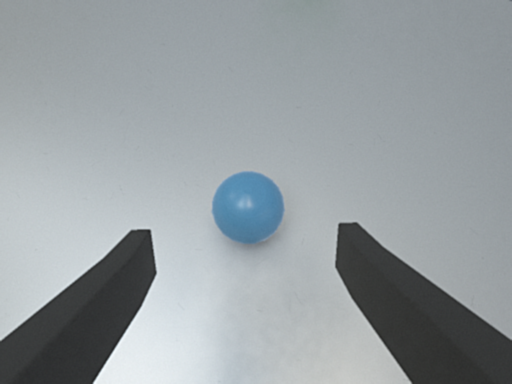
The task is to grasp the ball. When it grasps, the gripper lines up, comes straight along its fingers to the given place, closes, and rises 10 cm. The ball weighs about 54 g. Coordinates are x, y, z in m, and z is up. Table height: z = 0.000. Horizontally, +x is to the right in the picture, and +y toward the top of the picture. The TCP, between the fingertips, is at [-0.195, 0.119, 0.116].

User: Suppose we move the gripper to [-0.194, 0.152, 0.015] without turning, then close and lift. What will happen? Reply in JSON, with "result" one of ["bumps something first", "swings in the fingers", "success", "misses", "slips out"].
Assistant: {"result": "slips out"}

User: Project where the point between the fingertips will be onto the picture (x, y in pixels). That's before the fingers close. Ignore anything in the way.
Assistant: [248, 243]

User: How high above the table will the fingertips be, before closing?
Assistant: 0.015 m

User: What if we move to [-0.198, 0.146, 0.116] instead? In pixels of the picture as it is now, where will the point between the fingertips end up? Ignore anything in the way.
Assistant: [241, 193]

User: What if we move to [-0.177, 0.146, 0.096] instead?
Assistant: [281, 210]

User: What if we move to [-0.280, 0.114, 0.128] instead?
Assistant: [22, 253]

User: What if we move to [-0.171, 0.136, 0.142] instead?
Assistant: [310, 188]

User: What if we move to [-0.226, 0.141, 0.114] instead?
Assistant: [179, 204]

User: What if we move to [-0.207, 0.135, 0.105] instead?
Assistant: [220, 224]

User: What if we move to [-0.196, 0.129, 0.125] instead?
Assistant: [242, 219]

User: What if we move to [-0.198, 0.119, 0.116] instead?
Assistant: [239, 249]
